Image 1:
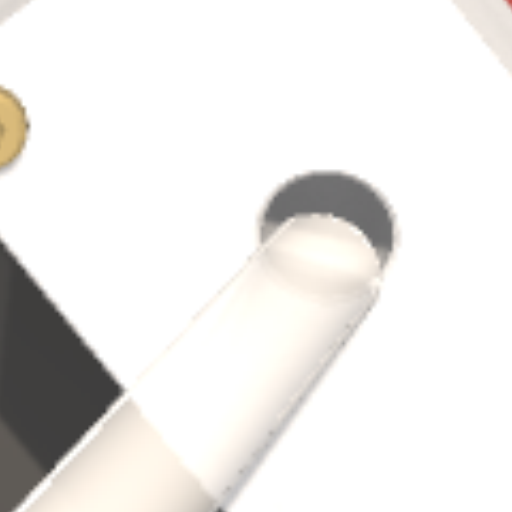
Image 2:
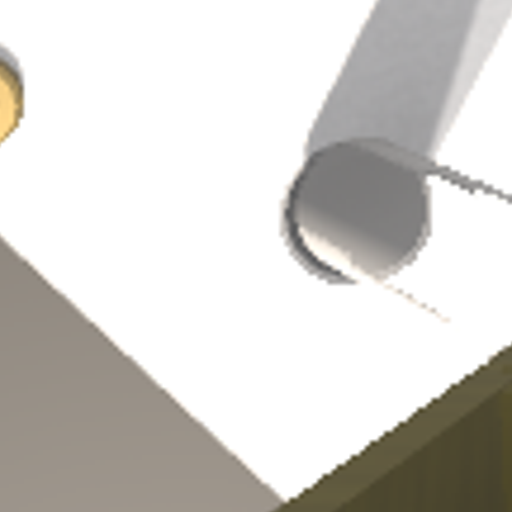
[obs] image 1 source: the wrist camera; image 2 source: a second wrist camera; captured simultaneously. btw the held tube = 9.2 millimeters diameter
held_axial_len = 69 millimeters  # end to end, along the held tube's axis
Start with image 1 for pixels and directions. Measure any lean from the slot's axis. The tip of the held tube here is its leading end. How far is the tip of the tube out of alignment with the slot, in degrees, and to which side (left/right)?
20 degrees, right
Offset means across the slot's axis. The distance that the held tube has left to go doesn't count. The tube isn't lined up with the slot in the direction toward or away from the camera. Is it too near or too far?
Too far
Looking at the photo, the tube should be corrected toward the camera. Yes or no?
Yes
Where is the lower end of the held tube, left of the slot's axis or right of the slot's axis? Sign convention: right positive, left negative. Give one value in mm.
0
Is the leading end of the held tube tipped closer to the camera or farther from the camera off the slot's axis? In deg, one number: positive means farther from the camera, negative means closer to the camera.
-6
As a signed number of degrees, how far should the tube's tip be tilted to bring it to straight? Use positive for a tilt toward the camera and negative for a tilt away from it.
-6°
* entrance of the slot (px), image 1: (326, 237)
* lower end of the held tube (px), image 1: (327, 264)
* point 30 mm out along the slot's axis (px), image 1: (321, 407)
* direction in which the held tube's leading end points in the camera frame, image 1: [0.54, -0.35, 0.77]
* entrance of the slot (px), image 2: (356, 213)
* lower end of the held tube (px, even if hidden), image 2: (354, 200)
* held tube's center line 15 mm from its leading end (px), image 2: (438, 242)
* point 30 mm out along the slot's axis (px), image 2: (372, 394)
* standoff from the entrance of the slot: 2 mm
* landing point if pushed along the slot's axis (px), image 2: (354, 192)
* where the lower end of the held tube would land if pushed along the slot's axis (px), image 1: (327, 256)
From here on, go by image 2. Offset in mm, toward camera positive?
2 mm
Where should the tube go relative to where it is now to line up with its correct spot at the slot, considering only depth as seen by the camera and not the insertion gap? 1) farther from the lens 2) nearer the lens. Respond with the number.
1
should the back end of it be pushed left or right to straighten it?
left
